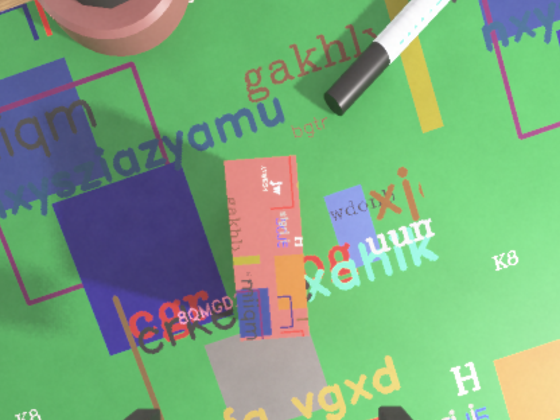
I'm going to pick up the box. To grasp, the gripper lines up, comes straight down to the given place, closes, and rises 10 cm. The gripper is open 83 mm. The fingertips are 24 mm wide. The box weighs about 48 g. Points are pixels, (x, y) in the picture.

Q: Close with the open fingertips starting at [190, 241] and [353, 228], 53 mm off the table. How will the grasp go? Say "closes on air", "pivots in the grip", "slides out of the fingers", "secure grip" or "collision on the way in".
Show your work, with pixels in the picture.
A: Way in: clear.
The fingers overlap it by 17 mm from their tips.
Width at the pads: 32 mm
Once gripped, the pads press on it head-on.
Weight: about 48 g
Center of mass: [271, 255], 9 mm horizontally from the middle of where it's gripped
The pads can hold that.
Answer: secure grip
